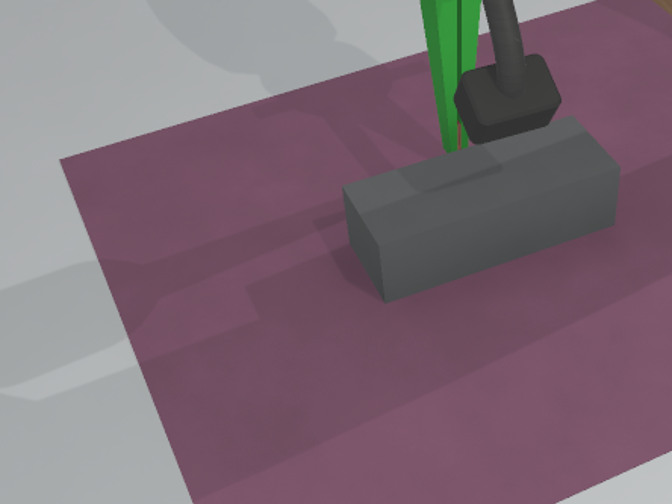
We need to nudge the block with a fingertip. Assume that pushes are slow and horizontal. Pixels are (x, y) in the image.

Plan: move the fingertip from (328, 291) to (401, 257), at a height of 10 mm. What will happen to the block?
It slides along with almost no turn.
